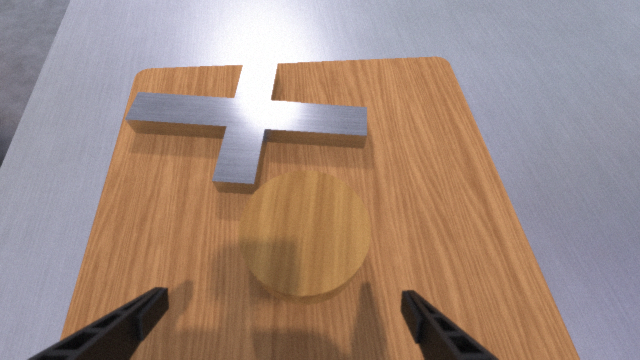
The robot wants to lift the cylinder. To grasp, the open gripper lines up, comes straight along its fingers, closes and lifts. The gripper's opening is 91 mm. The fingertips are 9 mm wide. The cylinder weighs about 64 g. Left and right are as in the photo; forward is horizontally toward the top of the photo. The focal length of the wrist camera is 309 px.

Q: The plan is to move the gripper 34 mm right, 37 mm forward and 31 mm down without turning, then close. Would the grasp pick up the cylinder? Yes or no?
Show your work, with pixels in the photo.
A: Open fingertips: (271, 235) and (438, 238)
Their height above the table: 21 mm
Way in: a finger hits the cylinder at (259, 253).
Answer: No

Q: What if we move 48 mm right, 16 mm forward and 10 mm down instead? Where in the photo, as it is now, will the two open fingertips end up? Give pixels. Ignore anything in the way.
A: (295, 264) and (496, 267)

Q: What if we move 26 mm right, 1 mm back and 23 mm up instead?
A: (219, 289) and (495, 292)
